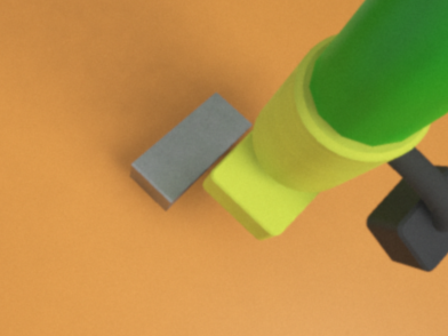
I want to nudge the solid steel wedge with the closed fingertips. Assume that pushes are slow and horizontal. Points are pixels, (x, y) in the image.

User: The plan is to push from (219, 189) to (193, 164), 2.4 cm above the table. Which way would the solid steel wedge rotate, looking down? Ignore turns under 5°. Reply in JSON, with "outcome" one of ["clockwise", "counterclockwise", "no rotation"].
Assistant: {"outcome": "no rotation"}
